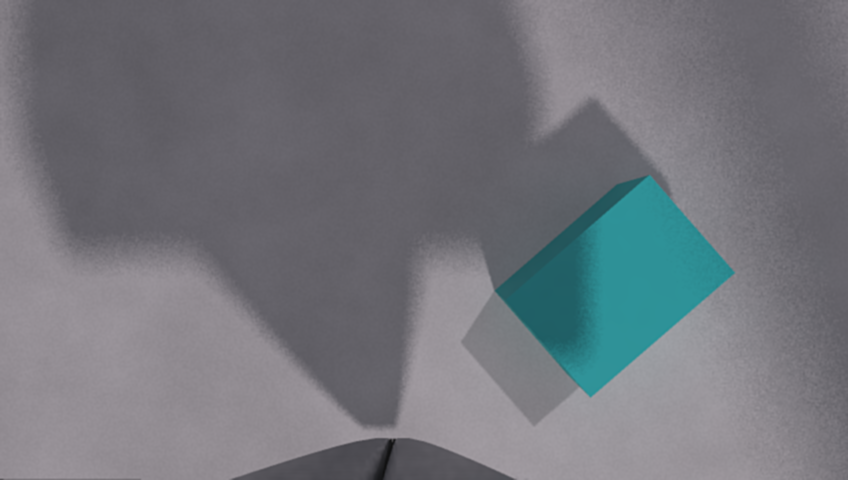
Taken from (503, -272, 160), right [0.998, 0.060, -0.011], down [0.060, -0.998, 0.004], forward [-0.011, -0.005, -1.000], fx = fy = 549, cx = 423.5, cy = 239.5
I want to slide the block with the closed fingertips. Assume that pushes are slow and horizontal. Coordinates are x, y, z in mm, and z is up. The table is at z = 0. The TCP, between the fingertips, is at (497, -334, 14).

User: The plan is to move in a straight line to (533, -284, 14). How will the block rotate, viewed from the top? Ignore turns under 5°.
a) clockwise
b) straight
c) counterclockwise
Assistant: a
